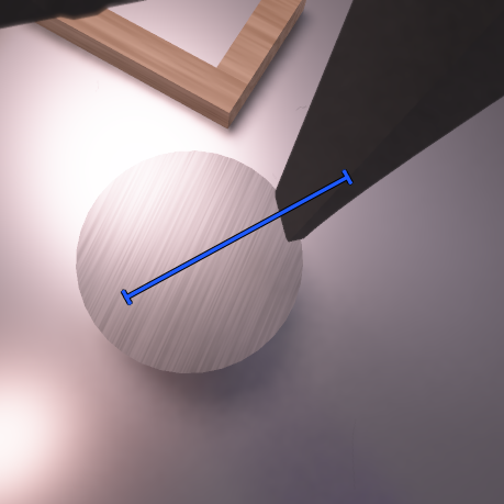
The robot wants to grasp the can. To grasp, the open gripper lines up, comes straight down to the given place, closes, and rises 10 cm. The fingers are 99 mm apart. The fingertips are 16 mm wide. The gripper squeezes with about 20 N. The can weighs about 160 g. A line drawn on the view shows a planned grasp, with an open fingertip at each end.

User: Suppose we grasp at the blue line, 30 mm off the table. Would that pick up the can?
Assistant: No
